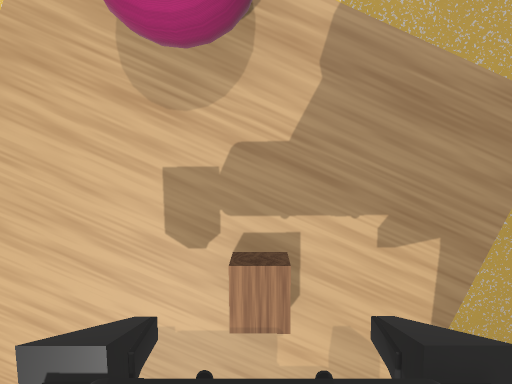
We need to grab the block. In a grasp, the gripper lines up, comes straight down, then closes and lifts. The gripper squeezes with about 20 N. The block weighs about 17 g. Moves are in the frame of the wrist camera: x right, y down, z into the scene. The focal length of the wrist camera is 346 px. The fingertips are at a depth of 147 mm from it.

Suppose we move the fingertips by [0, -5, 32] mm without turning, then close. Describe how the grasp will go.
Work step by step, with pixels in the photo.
Open fingertips: [175, 293] and [350, 292]
Their height above the table: 22 mm
Way in: clear.
The fingers overlap it by 3 mm from their tips.
Width at the pads: 30 mm
Once gripped, the pads press on it head-on.
Weight: about 17 g
Center of mass: [260, 290], 2 mm horizontally from the middle of where it's gripped
The pads can hold that.
Answer: It's held firmly, and lifts cleanly.
